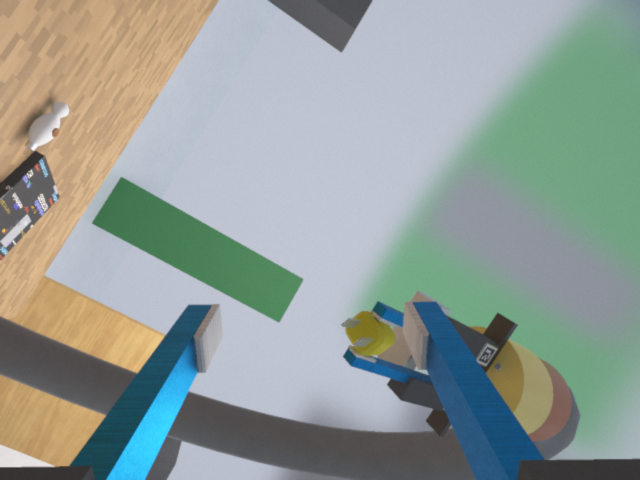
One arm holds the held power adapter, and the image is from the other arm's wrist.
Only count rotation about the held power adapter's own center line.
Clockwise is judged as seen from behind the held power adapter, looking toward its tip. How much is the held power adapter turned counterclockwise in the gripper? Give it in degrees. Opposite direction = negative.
+19
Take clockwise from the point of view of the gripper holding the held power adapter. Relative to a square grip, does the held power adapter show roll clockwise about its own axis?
no
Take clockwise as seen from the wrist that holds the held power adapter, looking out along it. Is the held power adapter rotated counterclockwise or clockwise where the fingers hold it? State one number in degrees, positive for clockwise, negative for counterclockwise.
-19
